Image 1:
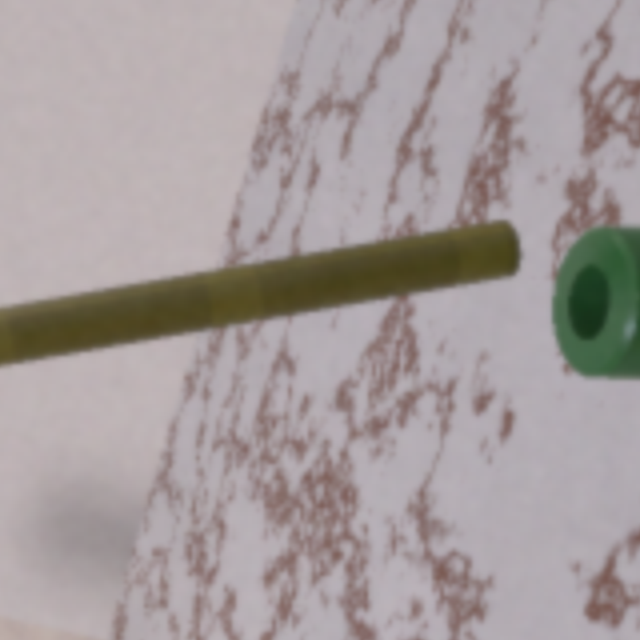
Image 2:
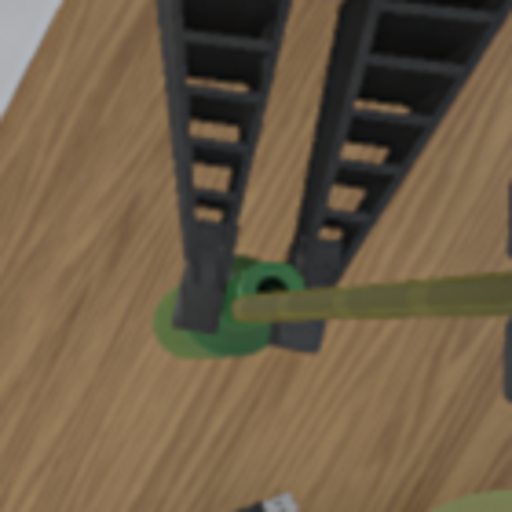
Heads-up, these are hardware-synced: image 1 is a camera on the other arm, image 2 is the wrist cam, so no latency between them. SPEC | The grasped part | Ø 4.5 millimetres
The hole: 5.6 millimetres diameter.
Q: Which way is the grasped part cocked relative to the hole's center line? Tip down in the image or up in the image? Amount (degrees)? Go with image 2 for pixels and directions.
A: up, 2°

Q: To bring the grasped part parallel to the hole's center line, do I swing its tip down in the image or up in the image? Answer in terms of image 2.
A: down

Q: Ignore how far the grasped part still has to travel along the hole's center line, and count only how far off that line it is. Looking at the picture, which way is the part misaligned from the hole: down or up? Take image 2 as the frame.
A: Down

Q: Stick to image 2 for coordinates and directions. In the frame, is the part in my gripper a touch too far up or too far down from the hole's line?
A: down

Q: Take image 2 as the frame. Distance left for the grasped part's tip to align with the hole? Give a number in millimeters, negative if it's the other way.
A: -5.1

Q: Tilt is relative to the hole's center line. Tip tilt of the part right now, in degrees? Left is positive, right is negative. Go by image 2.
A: +11°

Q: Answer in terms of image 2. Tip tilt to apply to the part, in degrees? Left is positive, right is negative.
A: -11°
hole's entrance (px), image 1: [588, 302]
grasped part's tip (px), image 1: [506, 248]
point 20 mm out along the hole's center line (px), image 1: [314, 298]
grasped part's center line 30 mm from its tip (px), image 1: [120, 315]
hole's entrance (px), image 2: [271, 291]
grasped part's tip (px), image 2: [245, 308]
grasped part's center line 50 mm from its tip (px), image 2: [394, 300]
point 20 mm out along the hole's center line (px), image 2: [297, 281]
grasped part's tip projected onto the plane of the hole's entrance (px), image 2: [241, 310]
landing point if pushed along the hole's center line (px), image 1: [559, 249]

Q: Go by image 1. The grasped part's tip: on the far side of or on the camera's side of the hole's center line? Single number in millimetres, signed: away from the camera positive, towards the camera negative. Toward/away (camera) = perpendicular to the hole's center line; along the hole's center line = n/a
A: 4.6
